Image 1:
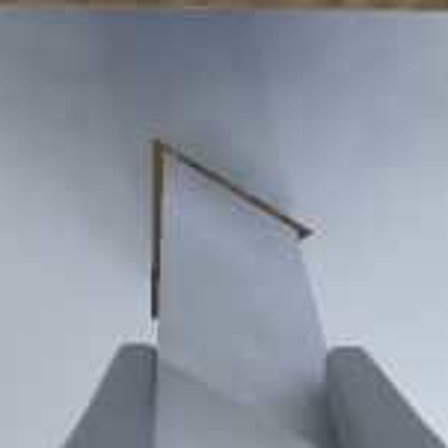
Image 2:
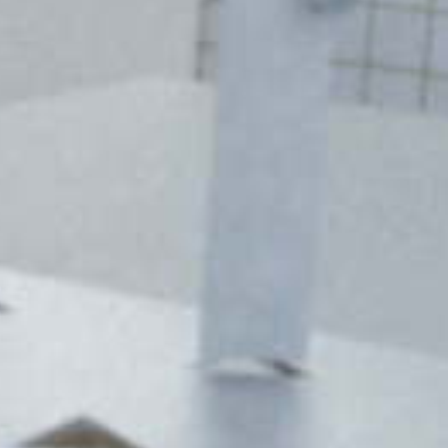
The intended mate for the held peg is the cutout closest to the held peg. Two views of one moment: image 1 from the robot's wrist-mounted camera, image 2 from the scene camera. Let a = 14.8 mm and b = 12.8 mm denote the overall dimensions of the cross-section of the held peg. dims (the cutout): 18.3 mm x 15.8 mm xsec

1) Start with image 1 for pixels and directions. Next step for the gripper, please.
It's lined up and straight, so guide it straight in.
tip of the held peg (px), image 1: [207, 228]
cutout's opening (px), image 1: [206, 231]
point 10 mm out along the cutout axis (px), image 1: [209, 257]
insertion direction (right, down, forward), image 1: [0.00, -0.33, 0.94]
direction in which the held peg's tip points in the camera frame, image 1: [0.01, -0.33, 0.94]
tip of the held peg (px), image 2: [249, 351]
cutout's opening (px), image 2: [246, 362]
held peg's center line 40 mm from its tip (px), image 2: [271, 61]
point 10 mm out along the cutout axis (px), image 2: [252, 291]
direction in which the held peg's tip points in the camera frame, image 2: [-0.05, 0.98, 0.20]
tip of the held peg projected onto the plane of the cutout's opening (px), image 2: [248, 361]
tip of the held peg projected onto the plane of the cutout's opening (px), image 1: [206, 224]
